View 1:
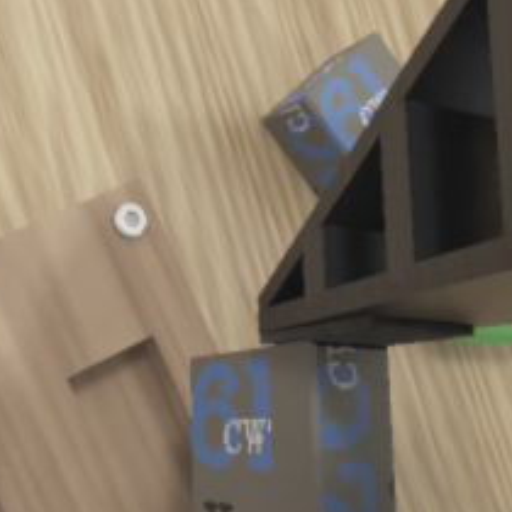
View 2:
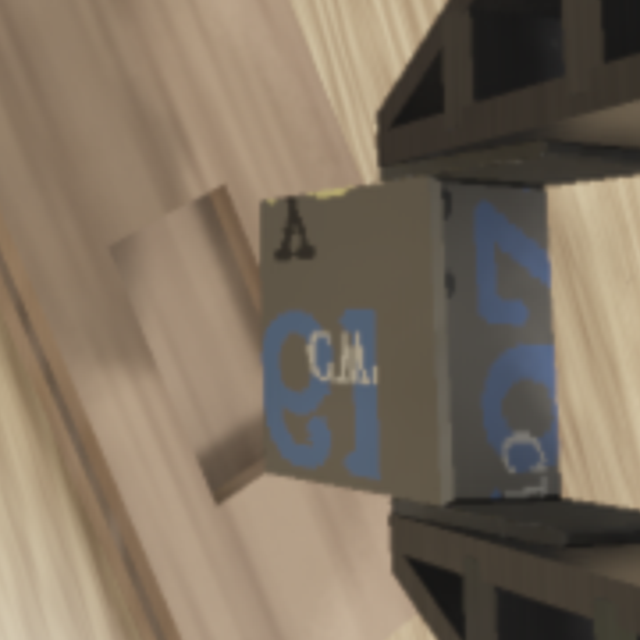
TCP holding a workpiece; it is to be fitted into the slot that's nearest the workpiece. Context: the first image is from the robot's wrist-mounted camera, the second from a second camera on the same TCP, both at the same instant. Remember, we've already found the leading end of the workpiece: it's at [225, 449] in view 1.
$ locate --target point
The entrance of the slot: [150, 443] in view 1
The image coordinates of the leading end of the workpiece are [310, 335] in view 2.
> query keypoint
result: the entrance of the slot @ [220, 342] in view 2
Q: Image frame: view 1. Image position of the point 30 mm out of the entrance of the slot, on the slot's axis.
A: [290, 443]

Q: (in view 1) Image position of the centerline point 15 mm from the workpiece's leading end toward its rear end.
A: [312, 451]

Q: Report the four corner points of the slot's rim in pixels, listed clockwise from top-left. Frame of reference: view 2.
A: [107, 246], [225, 183], [326, 431], [216, 507]

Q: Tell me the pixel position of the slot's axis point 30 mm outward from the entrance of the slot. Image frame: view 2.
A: [462, 349]

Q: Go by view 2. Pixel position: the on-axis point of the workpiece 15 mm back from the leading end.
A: [436, 337]

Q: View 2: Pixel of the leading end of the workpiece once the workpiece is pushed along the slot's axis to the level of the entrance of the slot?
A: [205, 333]

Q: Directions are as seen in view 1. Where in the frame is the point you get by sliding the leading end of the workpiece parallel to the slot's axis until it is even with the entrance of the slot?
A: [162, 449]

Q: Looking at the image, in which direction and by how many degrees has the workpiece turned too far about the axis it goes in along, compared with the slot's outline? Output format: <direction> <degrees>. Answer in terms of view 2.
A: clockwise 27

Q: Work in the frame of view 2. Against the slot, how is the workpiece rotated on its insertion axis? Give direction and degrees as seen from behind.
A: Clockwise 27°

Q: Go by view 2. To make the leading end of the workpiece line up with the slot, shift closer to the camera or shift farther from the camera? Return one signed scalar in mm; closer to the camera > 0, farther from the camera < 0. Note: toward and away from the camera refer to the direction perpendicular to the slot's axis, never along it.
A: -2.0

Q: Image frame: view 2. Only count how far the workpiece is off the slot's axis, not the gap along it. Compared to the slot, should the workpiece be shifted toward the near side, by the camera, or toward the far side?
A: Toward the far side, 2.0 mm.

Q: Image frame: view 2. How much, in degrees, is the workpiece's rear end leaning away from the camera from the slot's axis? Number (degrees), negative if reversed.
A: -3

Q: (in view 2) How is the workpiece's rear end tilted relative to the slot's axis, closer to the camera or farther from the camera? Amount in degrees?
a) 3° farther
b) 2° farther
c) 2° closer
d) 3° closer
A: d

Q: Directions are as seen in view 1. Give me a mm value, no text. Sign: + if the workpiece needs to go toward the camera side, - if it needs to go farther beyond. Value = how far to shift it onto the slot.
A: 2.0

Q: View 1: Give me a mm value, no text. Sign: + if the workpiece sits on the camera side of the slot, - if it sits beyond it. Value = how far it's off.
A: -2.0
